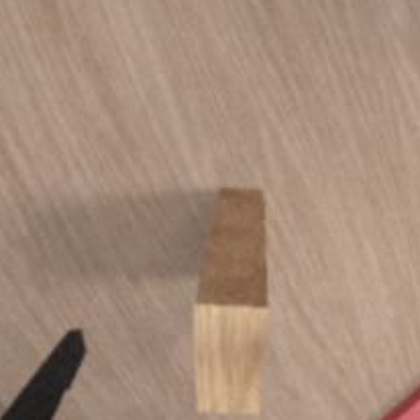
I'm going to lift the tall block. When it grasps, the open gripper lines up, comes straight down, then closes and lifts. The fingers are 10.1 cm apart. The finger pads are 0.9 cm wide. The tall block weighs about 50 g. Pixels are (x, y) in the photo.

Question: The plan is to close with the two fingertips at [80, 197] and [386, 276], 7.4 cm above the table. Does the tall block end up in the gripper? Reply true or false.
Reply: false
